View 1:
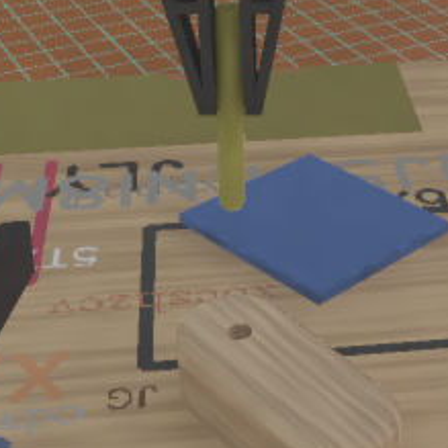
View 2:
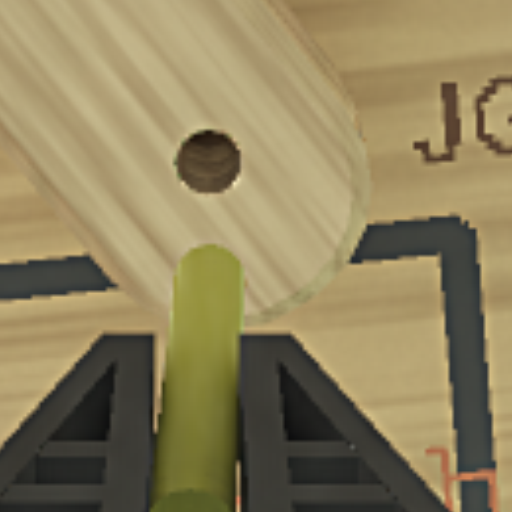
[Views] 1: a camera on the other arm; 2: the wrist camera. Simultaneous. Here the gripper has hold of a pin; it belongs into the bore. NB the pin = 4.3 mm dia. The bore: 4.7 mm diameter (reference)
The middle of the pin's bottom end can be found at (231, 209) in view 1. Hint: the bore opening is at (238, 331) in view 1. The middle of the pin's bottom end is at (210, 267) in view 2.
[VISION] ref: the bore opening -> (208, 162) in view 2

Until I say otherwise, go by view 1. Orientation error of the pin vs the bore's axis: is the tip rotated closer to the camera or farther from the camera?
closer
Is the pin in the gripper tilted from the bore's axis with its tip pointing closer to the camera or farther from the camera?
closer
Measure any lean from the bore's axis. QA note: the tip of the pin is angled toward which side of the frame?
Left
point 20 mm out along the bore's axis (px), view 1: (233, 238)
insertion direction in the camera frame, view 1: [-0.01, 0.86, 0.52]
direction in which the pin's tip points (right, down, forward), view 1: [-0.04, 0.89, 0.46]
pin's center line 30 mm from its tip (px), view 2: (194, 477)
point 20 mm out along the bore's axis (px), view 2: (210, 241)
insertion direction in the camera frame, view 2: [0.00, -0.31, 0.95]
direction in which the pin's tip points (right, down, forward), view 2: [0.03, -0.37, 0.93]
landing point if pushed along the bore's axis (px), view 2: (208, 162)
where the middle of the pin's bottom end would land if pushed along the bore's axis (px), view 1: (238, 331)
